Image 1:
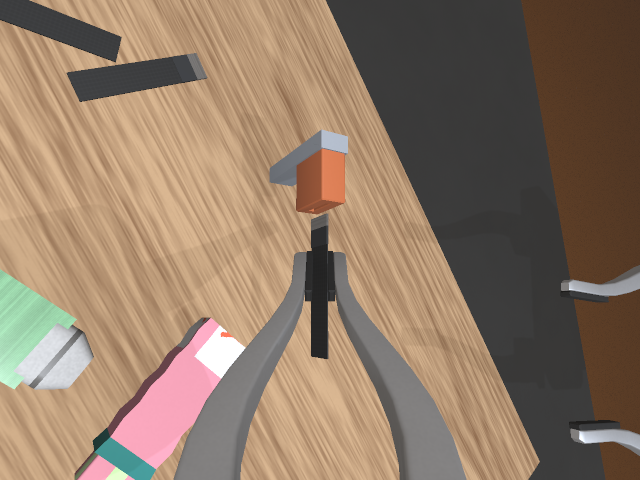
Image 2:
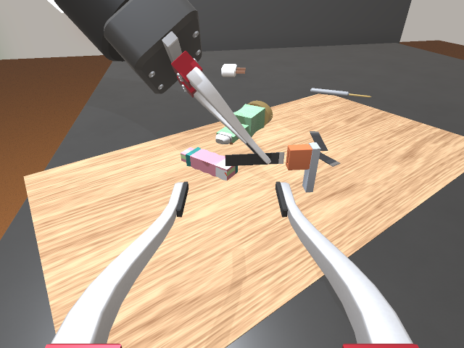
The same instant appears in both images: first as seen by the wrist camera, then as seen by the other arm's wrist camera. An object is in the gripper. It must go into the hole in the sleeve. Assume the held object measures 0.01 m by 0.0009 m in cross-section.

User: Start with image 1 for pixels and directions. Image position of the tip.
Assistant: [319, 216]
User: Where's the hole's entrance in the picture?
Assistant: [319, 207]
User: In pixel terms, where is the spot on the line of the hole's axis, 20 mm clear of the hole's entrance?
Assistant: [319, 266]
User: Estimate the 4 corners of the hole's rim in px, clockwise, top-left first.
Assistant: [310, 210], [326, 203], [329, 204], [313, 211]
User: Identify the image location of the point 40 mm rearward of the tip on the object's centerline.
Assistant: [319, 339]
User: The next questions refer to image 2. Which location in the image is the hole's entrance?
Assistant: [287, 157]
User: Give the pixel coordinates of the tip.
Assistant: [283, 157]
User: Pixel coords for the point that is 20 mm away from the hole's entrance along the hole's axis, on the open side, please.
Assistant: [262, 158]
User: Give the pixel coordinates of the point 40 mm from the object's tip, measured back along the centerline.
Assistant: [232, 160]
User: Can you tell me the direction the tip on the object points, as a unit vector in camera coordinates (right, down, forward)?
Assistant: [1.00, -0.05, 0.06]
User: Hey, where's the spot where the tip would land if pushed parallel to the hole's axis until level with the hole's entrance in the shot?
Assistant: [287, 157]
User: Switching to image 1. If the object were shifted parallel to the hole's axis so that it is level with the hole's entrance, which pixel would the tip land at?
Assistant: [319, 207]
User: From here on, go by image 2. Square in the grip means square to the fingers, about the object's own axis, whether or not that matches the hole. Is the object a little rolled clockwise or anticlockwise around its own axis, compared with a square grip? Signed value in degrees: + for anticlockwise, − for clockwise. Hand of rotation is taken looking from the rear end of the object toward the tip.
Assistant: -31
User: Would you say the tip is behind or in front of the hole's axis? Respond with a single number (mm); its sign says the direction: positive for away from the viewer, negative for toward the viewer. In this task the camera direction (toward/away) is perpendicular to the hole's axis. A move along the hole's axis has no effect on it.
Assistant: 0
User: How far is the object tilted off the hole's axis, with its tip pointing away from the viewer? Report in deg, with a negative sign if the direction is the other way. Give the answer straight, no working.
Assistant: 0
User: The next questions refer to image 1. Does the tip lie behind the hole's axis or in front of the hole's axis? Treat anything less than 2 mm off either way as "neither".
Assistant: neither
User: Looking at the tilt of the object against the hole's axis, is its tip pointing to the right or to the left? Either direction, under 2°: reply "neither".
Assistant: neither
